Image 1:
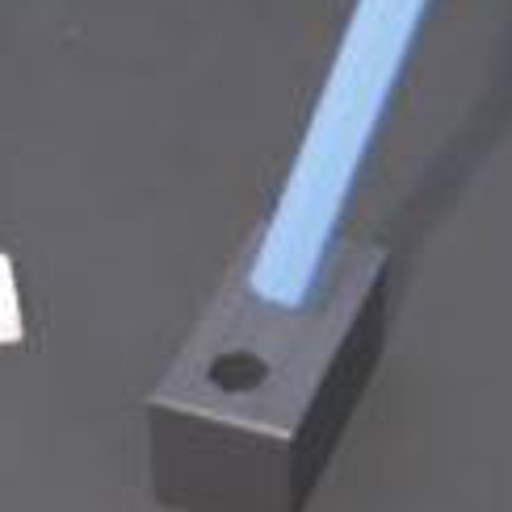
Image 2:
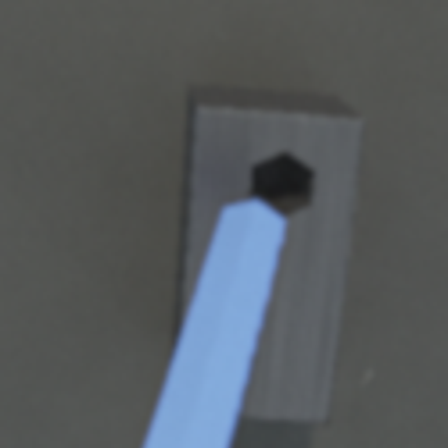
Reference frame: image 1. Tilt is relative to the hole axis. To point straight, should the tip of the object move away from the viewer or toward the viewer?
away
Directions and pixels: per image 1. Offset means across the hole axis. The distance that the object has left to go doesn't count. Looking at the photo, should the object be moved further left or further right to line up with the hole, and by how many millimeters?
Further left, 8 mm
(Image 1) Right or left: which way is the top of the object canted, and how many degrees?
Right, 20 degrees
